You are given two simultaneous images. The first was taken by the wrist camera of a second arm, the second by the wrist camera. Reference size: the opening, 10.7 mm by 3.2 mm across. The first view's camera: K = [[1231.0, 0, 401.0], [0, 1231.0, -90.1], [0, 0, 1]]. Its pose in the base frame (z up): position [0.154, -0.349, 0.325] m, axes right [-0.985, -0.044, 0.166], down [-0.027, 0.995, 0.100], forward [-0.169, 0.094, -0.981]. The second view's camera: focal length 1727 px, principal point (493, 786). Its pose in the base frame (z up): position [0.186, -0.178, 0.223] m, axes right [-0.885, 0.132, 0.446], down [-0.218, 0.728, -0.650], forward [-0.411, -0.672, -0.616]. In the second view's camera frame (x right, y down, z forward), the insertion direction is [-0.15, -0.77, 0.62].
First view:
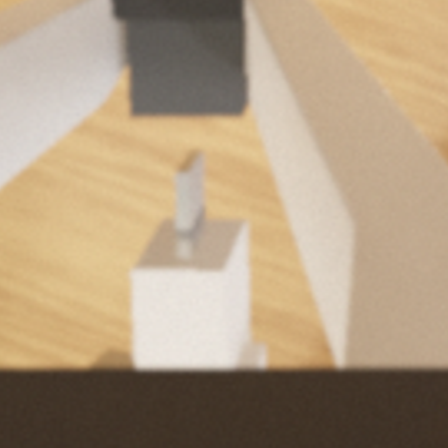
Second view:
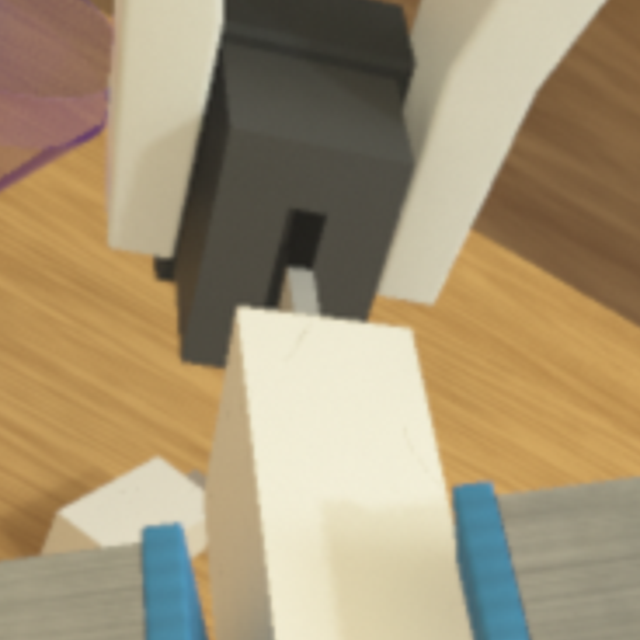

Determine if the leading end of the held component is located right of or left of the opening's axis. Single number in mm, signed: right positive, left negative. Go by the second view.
-0.9

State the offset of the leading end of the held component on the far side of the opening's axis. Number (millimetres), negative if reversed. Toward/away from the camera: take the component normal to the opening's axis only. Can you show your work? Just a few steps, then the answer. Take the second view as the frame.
The second view: tip at (289, 318), opening at (293, 267)
The first view: tip at (189, 161), opening at (200, 91)
Let g be the gap along the axis, d the offset away from the second view's camera, and s the offset to the right in the second view
s ≈ -0.9 mm
In the second view it looks 3.7 mm out along the axis: 0.57 g + 0.82 d = 3.7
In the first view it looks 9.4 mm out along the axis: 0.96 g - 0.26 d + 0.14 s = 9.4
Solving: g = 9.4 mm, d = -2.0 mm
So: -2.0

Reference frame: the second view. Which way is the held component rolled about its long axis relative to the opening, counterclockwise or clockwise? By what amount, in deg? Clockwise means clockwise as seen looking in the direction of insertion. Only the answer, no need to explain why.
counterclockwise, 3°
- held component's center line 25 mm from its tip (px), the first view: (194, 331)
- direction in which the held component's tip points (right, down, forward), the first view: [0.00, -0.99, -0.15]
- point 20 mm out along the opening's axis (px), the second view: (315, 424)
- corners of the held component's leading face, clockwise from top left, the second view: (287, 267), (310, 271), (290, 366), (268, 363)
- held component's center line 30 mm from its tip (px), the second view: (328, 587)
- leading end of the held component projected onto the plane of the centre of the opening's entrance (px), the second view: (279, 248)
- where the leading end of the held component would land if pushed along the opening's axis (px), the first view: (187, 94)
